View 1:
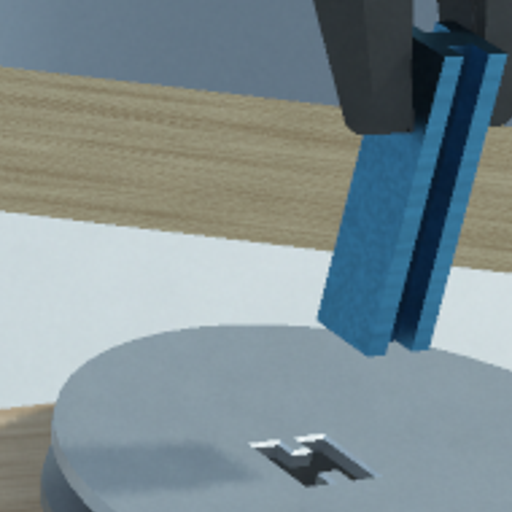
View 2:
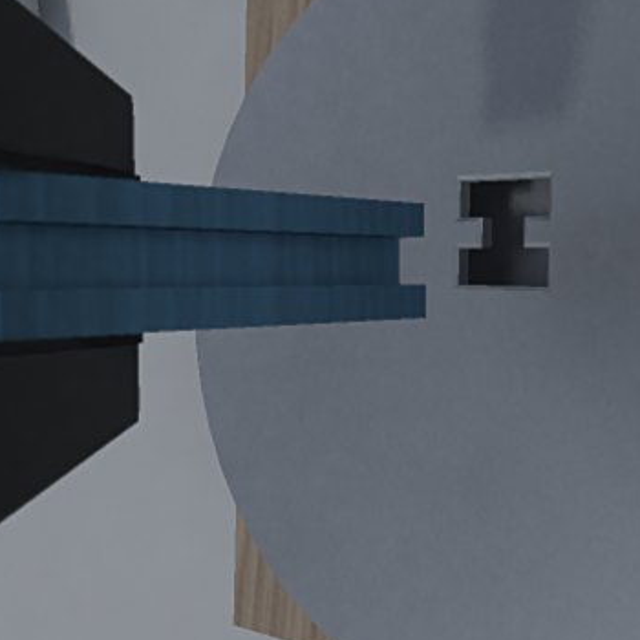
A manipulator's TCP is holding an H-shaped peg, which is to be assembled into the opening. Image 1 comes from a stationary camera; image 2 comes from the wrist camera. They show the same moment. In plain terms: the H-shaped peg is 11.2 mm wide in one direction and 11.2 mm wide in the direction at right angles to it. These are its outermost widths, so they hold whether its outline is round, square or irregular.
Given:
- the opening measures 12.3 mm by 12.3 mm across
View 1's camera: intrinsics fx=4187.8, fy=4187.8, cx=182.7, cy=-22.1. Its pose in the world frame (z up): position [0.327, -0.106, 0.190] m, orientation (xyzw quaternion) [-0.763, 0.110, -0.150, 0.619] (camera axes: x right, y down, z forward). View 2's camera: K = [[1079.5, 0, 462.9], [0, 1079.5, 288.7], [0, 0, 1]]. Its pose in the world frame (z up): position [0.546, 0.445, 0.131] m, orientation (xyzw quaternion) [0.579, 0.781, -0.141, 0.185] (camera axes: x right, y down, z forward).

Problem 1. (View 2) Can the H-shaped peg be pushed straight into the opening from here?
No. Turn the H-shaped peg 2 degrees clockwise, as seen from its tail end. Move the H-shaped peg 4.1 mm toward the top of the picture and 1.2 mm to the near side. Then push it straight in.
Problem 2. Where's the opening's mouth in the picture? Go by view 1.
(315, 460)
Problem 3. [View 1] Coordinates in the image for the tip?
(372, 335)
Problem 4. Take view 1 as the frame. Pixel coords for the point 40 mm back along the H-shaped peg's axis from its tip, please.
(442, 63)
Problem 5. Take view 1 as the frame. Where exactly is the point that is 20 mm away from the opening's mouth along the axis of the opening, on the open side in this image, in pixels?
(344, 326)
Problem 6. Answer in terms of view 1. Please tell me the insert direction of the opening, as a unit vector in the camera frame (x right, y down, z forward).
[-0.18, 0.93, 0.31]
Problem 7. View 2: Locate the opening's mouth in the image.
(500, 231)
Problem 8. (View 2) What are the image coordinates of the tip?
(382, 262)
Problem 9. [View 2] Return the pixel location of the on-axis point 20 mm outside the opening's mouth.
(387, 221)
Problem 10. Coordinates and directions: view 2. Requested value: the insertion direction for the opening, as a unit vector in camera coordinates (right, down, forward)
[0.59, 0.01, 0.81]
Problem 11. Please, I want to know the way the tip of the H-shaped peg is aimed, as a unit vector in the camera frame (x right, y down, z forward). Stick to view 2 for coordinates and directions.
[0.61, -0.01, 0.79]
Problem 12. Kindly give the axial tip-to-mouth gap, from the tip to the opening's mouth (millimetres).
19.0 mm
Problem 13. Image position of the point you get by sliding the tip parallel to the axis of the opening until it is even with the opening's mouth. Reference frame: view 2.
(489, 267)
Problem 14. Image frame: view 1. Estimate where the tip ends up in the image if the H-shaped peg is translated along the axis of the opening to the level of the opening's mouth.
(344, 461)
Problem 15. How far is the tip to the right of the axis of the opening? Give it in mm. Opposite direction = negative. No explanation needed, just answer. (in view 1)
3.9
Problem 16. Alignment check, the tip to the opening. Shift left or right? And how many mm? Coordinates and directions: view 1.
Left, 3.9 mm
